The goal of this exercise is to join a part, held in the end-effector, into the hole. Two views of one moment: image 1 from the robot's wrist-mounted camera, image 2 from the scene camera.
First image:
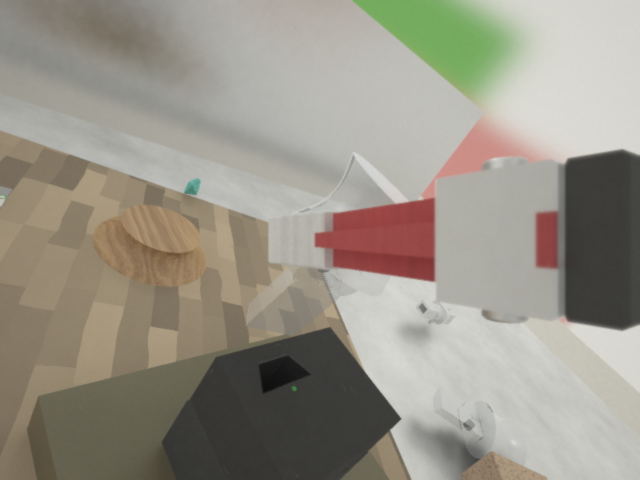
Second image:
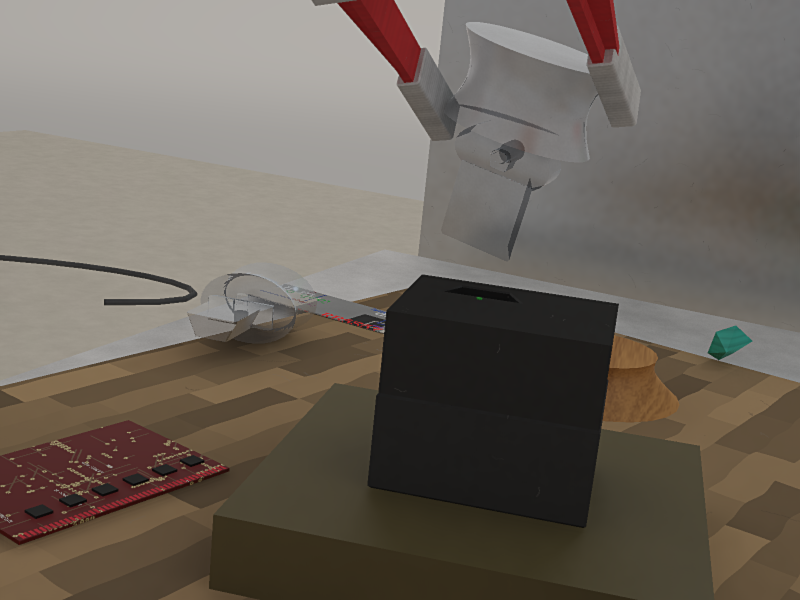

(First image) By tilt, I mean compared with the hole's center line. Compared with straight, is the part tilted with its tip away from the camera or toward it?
It's tilted with its tip toward the camera.
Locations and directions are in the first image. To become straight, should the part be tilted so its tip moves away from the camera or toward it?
It should be tilted so its tip moves away from the camera.
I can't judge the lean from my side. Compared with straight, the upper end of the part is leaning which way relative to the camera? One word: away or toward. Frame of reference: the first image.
away
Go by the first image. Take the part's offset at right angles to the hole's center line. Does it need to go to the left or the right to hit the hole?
right
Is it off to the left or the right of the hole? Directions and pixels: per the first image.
left
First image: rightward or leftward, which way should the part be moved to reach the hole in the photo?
rightward
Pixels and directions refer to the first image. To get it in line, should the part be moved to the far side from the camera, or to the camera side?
To the camera side, 3.5 mm.
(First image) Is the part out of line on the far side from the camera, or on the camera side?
On the far side from the camera, 3.5 mm.
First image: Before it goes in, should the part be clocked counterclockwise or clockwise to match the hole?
counterclockwise
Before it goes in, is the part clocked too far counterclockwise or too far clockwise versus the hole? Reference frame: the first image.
clockwise
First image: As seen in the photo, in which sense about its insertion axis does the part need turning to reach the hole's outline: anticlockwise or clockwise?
anticlockwise
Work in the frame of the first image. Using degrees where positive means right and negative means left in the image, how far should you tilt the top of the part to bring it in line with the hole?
-13°
